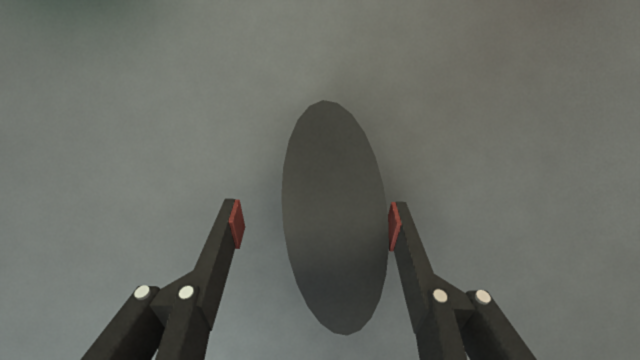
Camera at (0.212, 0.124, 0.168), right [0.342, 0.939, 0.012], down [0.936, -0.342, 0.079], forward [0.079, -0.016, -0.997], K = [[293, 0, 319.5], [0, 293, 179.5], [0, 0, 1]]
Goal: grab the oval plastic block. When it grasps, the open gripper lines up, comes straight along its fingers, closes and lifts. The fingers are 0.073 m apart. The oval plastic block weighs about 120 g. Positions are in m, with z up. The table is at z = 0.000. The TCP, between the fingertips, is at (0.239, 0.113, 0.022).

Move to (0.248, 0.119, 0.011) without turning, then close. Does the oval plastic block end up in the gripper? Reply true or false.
true

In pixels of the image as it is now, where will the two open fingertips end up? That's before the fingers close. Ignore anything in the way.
(263, 221) and (397, 223)

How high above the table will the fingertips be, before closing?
0.011 m
